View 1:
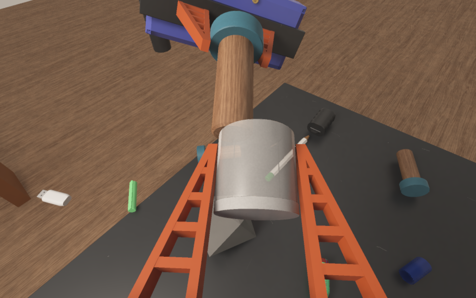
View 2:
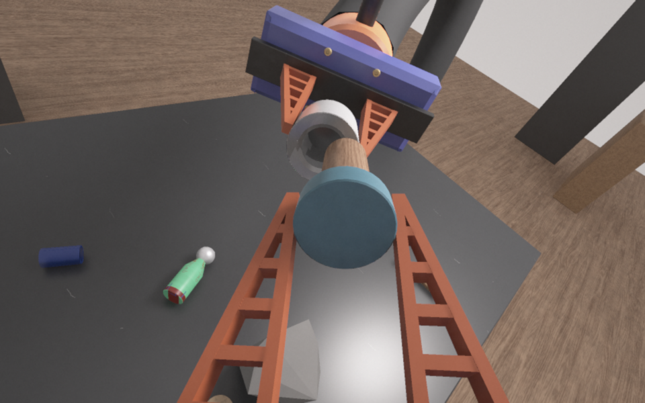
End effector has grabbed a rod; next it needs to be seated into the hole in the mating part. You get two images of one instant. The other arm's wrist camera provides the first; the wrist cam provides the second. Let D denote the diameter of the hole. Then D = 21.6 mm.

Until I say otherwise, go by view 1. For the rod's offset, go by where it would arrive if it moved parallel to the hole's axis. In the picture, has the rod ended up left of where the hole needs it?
Yes
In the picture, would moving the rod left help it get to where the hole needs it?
No
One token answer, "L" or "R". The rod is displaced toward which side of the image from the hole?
L
